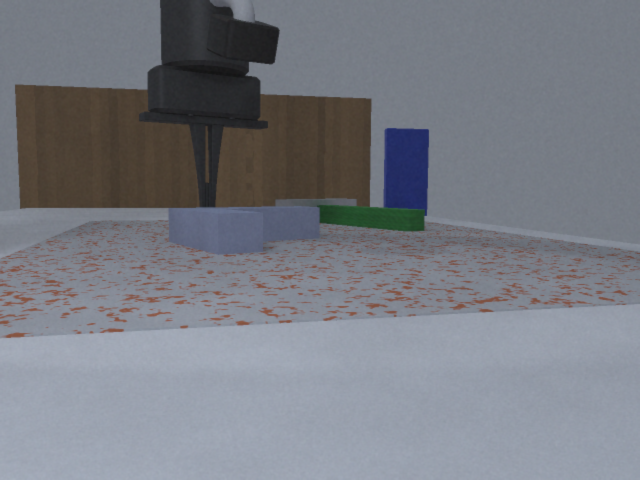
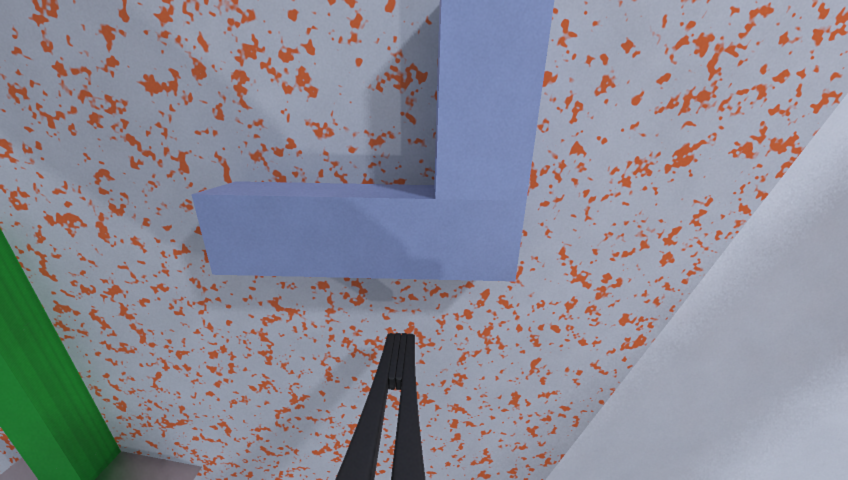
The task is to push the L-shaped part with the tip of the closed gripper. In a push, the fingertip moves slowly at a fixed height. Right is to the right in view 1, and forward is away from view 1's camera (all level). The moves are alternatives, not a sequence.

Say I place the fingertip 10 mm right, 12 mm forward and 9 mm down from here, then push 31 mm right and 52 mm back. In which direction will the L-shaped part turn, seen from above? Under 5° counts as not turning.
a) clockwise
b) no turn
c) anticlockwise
a

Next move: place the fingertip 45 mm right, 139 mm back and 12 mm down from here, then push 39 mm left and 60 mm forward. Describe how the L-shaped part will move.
It slides, and turns clockwise by about 20° (seen from above).

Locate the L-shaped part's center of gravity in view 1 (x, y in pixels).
(238, 225)

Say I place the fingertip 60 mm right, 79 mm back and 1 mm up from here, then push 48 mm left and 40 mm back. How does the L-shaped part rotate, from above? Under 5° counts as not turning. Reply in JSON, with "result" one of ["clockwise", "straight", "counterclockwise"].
{"result": "clockwise"}

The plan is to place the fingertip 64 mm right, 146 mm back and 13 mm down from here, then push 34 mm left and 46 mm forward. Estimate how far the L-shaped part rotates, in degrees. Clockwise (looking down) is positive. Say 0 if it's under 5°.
8

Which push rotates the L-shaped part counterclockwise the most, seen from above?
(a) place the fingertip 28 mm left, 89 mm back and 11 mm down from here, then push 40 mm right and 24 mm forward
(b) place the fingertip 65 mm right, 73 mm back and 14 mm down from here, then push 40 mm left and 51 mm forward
(b)
